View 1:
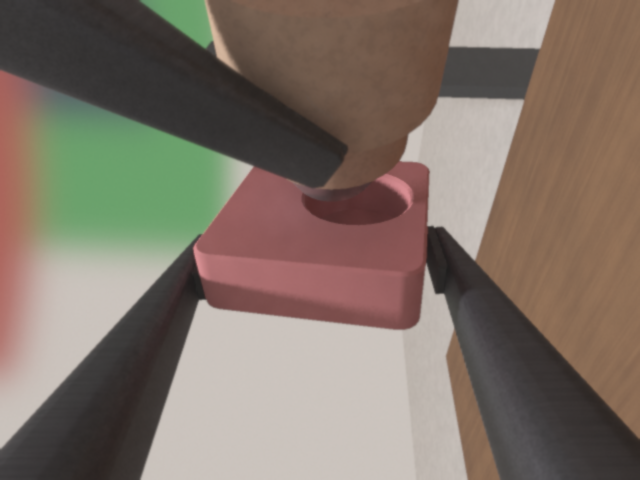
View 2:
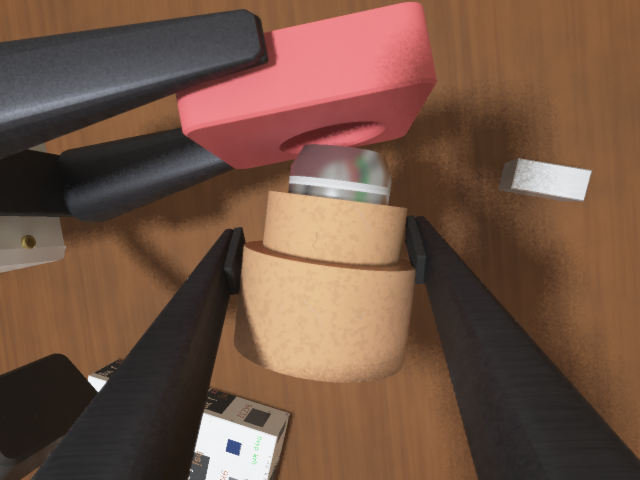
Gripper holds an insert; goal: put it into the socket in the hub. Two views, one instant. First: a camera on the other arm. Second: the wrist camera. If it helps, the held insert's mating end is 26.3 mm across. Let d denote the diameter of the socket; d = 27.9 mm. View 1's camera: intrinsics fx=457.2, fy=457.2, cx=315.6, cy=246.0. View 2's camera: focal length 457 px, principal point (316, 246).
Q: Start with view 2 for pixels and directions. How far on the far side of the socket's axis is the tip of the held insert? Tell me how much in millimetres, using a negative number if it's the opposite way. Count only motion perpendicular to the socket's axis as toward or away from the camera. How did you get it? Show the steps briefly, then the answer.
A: View 2: tip at (344, 151), socket at (332, 138)
View 1: tip at (332, 171), socket at (357, 195)
Let g be the gap along the axis, d the offset away from view 2's camera, and s the offset to the right in view 2
s ≈ 2.5 mm
In view 2 it looks 3.6 mm out along the axis: 0.98 g + 0.22 d = 3.6
In view 1 it looks -6.5 mm across the axis (right is positive): 0.99 d + 0.12 s = -6.5
Solving: g = 5.2 mm, d = -6.9 mm
Answer: -6.9

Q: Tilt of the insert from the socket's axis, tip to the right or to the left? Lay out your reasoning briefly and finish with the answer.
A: Tip at (344, 151)
50 mm back along its center line: (319, 337)
If it were straight, that would be at (379, 340)
The difference has a component of 58.8 px to the left
At about 3.78 px/mm, that's 58.8 / 3.78 = 15.6 mm
Its rear end leans asin(15.6 / 50) = 18° that way, so its tip points to the right
Answer: Right

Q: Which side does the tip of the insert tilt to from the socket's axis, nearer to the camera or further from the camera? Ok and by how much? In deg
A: 5 deg nearer
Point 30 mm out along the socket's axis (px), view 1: (356, 77)
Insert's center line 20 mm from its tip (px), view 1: (331, 108)
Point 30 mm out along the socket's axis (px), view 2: (352, 246)
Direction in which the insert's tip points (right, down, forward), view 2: [0.12, -0.99, -0.11]
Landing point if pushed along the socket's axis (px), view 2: (340, 131)
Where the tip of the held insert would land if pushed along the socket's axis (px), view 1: (332, 189)

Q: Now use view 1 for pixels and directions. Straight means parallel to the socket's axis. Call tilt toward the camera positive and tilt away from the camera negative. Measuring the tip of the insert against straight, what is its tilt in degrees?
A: -19°

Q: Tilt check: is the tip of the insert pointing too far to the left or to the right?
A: left

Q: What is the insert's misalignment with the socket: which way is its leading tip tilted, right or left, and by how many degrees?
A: Left, 2 degrees
